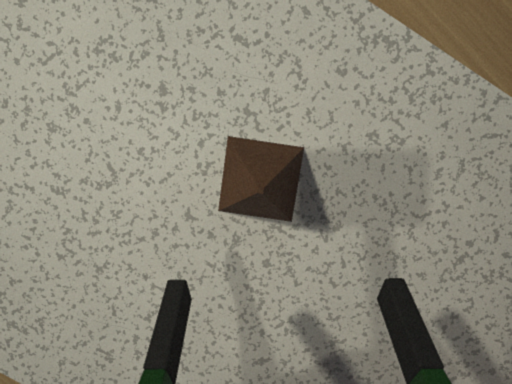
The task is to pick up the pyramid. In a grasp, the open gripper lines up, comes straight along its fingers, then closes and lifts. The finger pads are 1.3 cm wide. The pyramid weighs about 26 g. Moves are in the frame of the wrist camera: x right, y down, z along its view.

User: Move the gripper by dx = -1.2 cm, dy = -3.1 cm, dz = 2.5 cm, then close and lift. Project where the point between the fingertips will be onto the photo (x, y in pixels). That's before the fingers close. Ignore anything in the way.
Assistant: (257, 215)

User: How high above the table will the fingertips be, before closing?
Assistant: 4.0 cm

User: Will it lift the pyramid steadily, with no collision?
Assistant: No
